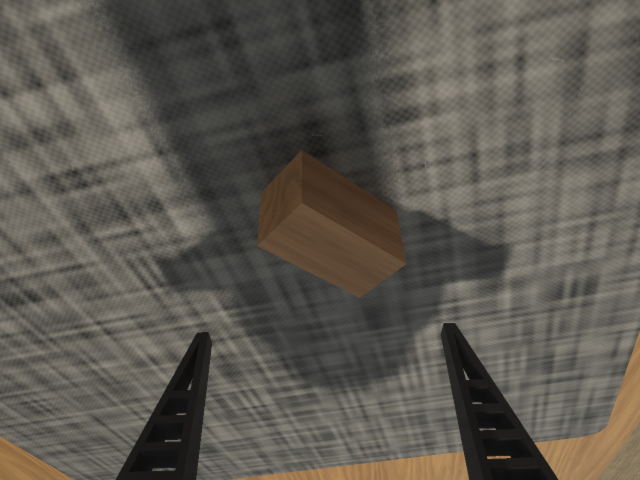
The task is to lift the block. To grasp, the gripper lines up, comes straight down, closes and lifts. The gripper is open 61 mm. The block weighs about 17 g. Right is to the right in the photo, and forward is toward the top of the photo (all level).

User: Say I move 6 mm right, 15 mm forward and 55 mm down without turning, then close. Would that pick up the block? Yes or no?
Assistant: No
